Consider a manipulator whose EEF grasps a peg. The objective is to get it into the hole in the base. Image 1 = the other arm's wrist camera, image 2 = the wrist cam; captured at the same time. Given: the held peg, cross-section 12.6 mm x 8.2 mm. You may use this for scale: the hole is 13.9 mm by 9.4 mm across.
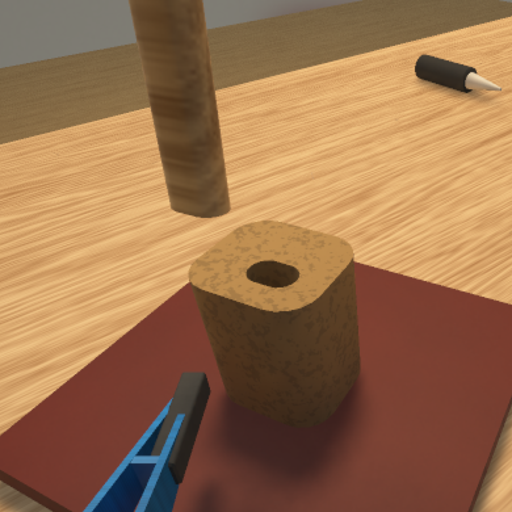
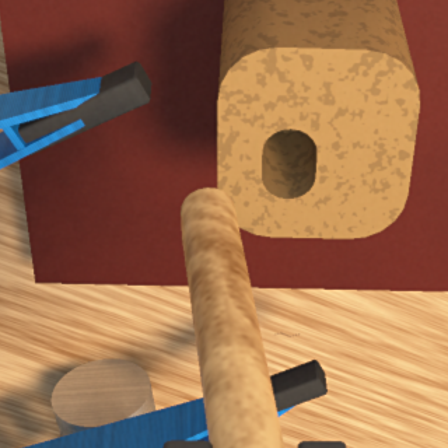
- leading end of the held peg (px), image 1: (200, 207)
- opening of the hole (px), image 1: (272, 273)
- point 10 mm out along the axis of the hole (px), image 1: (266, 239)
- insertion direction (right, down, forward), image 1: [0.02, 0.75, 0.66]
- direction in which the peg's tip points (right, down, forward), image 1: [-0.04, 0.82, 0.57]
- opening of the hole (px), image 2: (289, 164)
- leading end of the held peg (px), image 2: (208, 223)
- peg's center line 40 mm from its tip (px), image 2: (238, 403)
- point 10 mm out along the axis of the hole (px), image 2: (290, 196)
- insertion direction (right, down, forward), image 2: [-0.02, -0.63, 0.78]
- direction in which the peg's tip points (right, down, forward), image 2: [-0.15, -0.63, 0.77]
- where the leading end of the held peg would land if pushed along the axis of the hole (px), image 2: (213, 143)
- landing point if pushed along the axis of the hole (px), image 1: (226, 300)
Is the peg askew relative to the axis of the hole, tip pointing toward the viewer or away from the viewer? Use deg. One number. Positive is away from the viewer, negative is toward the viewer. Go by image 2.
0.0
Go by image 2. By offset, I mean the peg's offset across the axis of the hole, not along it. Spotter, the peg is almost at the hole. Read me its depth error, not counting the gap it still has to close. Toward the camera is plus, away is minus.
+4 mm
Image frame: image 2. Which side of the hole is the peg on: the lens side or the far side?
the lens side
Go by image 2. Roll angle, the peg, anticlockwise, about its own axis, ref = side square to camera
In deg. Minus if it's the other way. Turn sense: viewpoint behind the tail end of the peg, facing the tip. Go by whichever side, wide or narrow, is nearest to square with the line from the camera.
-6.7
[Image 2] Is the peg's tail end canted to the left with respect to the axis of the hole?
no
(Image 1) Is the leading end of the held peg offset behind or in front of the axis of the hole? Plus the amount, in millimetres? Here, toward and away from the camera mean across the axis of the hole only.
in front, 7 mm
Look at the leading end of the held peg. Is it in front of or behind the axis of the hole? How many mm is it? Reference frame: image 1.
in front, 7 mm
